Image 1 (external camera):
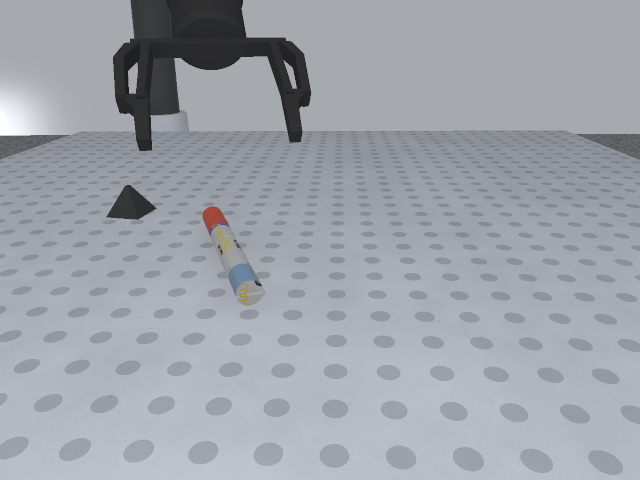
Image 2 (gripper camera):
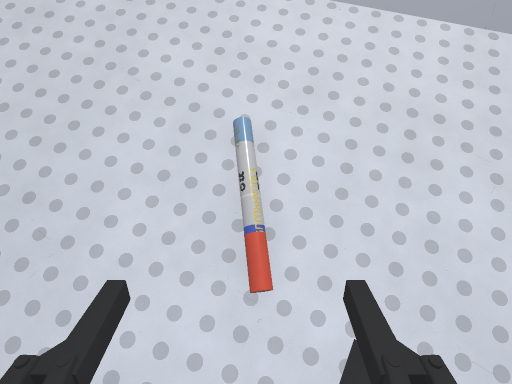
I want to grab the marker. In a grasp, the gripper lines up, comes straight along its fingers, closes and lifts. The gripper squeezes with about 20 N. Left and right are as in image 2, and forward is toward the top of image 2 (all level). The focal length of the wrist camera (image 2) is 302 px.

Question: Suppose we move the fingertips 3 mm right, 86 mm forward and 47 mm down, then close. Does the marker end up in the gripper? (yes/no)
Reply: no
